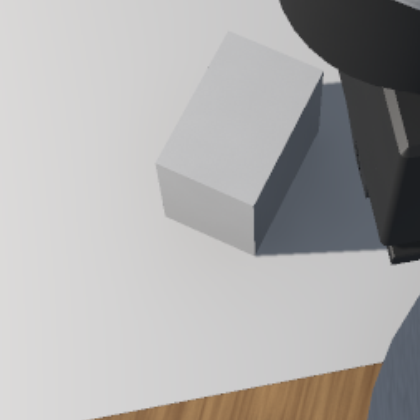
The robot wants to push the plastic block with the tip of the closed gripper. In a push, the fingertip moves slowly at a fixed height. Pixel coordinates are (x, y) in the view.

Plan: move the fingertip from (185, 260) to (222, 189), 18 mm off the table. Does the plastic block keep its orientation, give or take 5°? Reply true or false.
true

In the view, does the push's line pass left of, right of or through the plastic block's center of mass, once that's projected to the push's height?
Through it

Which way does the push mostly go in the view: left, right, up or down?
up
